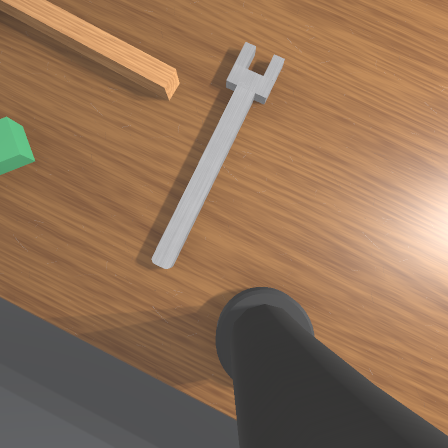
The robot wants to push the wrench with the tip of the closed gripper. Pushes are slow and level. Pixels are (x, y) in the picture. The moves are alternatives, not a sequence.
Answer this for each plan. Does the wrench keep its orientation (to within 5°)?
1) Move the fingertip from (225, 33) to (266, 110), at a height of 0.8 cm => No
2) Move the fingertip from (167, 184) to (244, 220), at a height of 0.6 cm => No
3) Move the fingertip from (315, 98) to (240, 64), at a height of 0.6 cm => No
